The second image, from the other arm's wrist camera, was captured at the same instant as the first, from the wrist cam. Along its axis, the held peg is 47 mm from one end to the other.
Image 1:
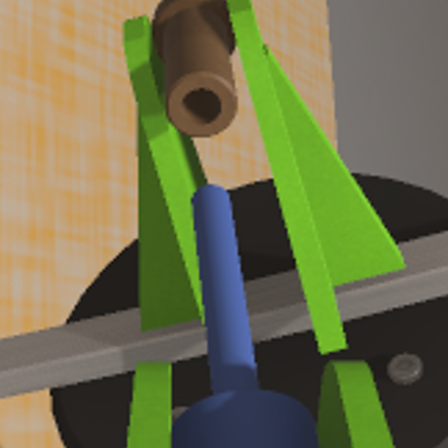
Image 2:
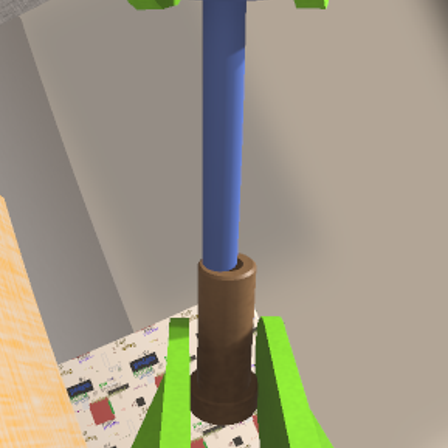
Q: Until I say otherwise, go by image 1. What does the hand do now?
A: Swing the held peg's back end 9° toward the camera, pivoting on its tip. Move the held peg 9 mm toward the camera. Then guide it straight in.
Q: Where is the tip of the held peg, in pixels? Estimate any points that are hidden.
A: x=210, y=199
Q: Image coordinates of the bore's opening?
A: x=201, y=106
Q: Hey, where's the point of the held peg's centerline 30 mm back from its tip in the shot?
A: x=236, y=398
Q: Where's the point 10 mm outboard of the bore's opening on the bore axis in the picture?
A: x=204, y=146
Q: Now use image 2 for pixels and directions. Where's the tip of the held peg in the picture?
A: x=219, y=260
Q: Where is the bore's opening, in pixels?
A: x=227, y=263
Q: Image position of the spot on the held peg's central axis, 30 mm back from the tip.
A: x=224, y=26
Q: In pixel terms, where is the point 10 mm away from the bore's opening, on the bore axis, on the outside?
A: x=228, y=199
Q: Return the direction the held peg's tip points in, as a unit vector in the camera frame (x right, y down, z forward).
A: [0.01, 0.87, 0.49]
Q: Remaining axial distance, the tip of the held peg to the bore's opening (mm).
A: 5 mm
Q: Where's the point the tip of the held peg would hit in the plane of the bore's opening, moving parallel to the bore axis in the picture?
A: x=218, y=297
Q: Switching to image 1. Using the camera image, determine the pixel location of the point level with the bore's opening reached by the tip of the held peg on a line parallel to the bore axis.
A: x=208, y=177
